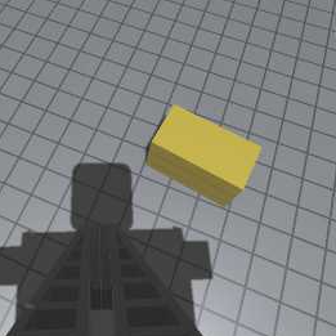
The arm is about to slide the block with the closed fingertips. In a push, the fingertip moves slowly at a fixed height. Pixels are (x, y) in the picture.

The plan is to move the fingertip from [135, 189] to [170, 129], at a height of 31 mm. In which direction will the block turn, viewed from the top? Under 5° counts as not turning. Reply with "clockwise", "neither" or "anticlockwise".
clockwise
